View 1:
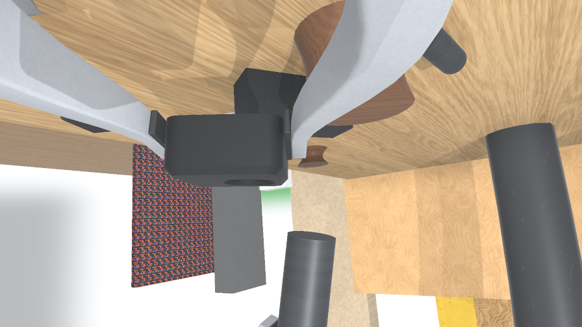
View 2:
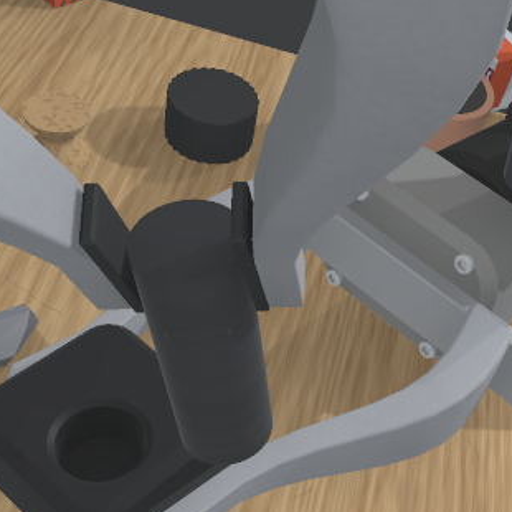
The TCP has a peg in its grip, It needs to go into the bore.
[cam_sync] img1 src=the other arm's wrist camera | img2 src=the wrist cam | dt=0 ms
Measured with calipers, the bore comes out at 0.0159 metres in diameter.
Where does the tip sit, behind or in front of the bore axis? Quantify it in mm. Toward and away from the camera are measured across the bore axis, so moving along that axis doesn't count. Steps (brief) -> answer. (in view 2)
View 2: tip at (226, 425), bore at (100, 439)
View 1: tip at (311, 235), bore at (249, 182)
Let g be the gap along the axis, d the offset away from view 2's camera, and s the offset to the right in view 2
s ≈ 20.5 mm
In view 2 it looks 0.0 mm out along the axis: 0.56 g + 0.82 d - 0.09 s = 0.0
In view 1 it looks 15.9 mm out along the axis: 0.99 g - 0.07 d - 0.1 s = 15.9
Solving: g = 17.4 mm, d = -9.7 mm
=> In front, 9.7 mm

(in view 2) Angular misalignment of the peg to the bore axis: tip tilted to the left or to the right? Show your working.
Tip at (226, 425)
30 mm back along its center line: (199, 299)
If it were straight, that would be at (240, 297)
The difference has a component of 40.4 px to the left
At about 7.54 px/mm, that's 40.4 / 7.54 = 5.4 mm
Its tail end leans asin(5.4 / 30) = 10° that way, so its tip points to the right
=> Right

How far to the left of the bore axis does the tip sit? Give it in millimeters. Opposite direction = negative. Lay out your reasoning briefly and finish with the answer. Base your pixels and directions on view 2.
Tip at (226, 425), bore at (100, 439)
Gap along the axis ≈ 17.5 mm
Pushed straight in, it lands at (220, 482)
Its miss has a component of 120.3 px to the right
Scale that way ≈ 5.87 px/mm
Offset = 120.3 / 5.87 = 20.5 mm
=> -20.5
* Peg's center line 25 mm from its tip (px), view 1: (302, 318)
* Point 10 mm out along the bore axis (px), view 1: (248, 212)
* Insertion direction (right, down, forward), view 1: [-0.01, -0.98, 0.18]
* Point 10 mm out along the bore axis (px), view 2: (98, 406)
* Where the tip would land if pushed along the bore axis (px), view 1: (310, 178)

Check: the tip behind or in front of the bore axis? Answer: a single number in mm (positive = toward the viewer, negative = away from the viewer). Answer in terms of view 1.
10.5

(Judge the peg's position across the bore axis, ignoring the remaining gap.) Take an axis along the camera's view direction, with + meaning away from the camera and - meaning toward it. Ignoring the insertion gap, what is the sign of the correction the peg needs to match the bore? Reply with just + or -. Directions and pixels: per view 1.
+
